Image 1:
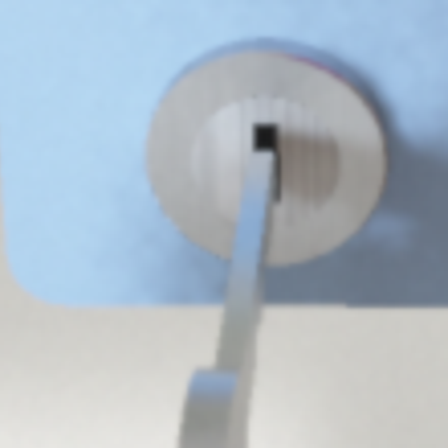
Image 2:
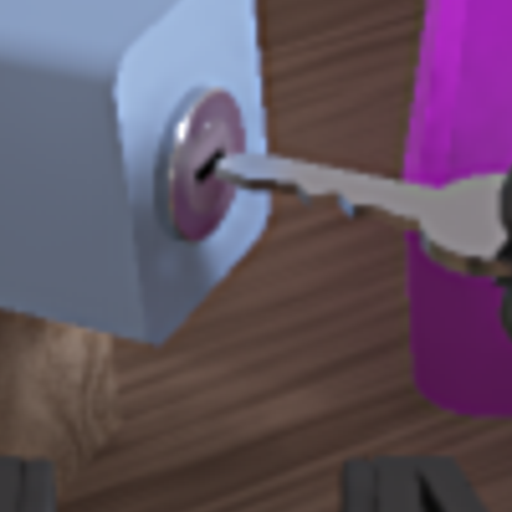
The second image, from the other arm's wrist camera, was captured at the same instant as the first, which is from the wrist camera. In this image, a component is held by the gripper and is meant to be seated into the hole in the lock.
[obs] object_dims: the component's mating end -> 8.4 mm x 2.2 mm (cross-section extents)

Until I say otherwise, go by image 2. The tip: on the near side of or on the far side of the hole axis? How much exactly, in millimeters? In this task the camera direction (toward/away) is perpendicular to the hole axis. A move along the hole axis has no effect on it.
0.0 mm
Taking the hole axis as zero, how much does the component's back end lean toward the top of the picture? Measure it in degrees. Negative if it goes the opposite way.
0
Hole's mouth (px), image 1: [266, 163]
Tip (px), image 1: [264, 173]
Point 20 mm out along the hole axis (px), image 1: [246, 296]
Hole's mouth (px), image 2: [209, 166]
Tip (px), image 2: [219, 168]
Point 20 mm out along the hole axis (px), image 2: [330, 190]
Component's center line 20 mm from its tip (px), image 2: [341, 192]
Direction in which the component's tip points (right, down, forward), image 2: [-0.88, -0.21, 0.43]
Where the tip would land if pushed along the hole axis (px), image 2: [209, 166]
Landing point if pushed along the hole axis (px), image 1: [266, 163]
